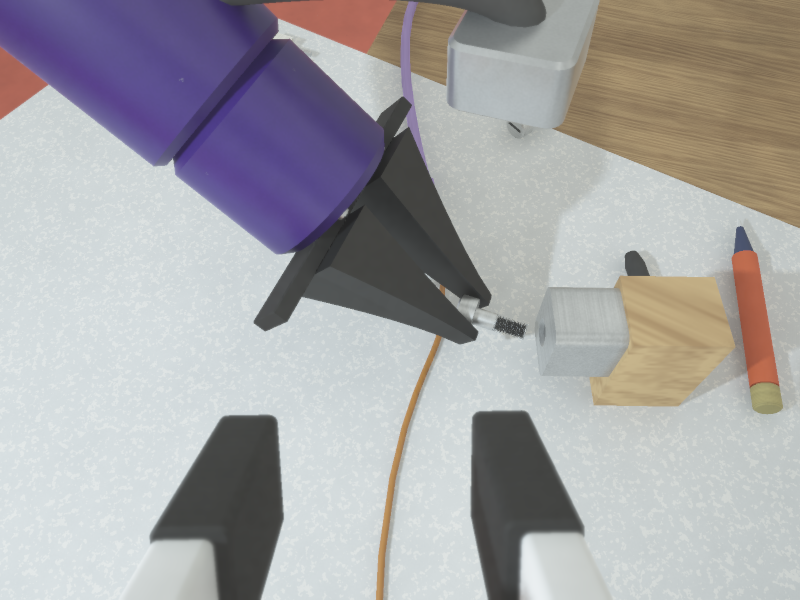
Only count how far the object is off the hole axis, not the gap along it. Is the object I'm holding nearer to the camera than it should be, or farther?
It's farther than it should be.
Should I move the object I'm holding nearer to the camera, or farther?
I should move it nearer.
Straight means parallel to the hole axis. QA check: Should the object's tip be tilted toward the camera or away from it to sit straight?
The tip should be tilted 11° away from the camera.
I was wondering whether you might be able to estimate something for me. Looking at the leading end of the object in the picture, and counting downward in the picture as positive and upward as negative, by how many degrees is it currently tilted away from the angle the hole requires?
+17°
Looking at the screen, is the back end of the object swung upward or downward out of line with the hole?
upward
